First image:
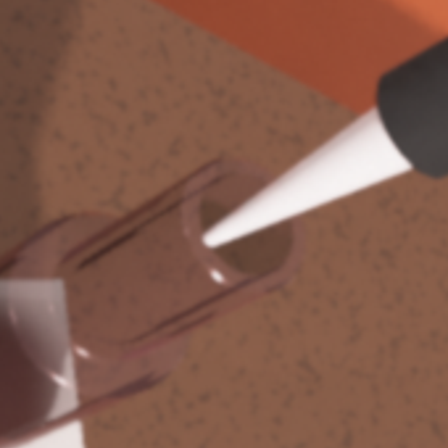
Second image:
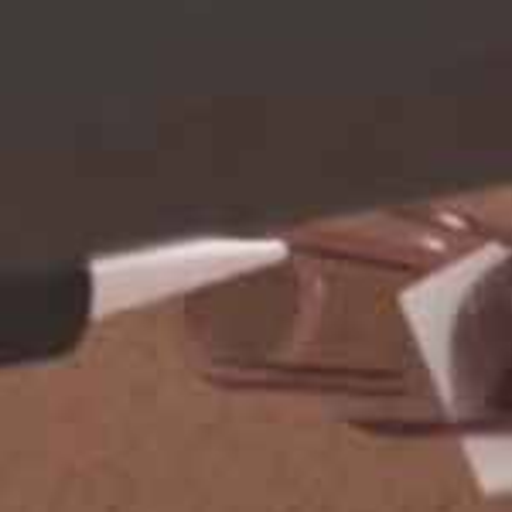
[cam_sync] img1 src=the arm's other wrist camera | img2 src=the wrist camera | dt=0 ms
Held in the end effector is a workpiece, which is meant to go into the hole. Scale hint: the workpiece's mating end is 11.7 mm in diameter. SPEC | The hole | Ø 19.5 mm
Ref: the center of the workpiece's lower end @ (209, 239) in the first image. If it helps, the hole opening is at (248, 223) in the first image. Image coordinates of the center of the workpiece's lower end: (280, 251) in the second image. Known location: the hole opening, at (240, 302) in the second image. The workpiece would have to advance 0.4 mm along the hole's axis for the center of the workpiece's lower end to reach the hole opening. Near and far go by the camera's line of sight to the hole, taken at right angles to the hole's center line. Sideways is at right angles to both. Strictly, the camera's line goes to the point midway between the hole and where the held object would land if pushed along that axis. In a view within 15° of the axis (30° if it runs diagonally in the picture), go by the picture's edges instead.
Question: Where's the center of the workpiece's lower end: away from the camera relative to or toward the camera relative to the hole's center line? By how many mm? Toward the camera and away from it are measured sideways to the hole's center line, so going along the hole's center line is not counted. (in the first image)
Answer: Toward, 9 mm
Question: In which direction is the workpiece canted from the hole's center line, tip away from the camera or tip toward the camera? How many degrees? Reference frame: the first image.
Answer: Toward, 13°
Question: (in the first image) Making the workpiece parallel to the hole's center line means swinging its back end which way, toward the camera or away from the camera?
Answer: Toward
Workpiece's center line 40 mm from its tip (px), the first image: (394, 136)
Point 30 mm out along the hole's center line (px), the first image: (358, 161)
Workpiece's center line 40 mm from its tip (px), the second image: (67, 281)
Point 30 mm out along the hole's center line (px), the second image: (110, 285)
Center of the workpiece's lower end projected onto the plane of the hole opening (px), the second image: (281, 251)
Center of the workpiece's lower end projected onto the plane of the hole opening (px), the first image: (207, 240)
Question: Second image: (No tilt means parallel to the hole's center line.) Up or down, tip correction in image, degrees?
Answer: Down 12°
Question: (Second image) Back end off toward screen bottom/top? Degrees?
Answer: Toward screen bottom, 12°
